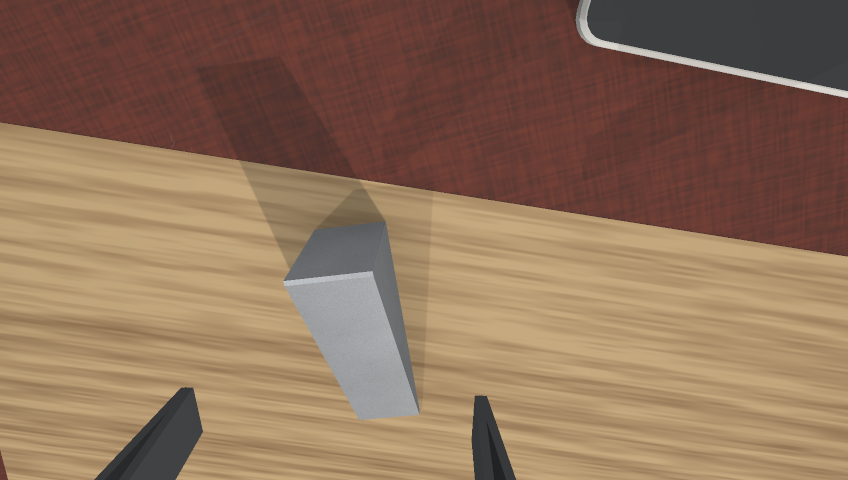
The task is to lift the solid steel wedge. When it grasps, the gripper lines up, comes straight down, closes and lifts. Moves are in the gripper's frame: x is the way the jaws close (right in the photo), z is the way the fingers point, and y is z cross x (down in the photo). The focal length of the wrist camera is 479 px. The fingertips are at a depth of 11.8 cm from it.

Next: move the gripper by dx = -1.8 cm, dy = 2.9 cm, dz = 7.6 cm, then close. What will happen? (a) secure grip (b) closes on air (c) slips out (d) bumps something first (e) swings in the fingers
a

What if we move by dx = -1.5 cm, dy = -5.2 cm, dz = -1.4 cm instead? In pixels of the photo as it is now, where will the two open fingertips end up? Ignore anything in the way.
(25, 236) and (408, 245)

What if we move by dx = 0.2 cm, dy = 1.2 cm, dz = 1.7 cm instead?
(237, 401) and (471, 408)
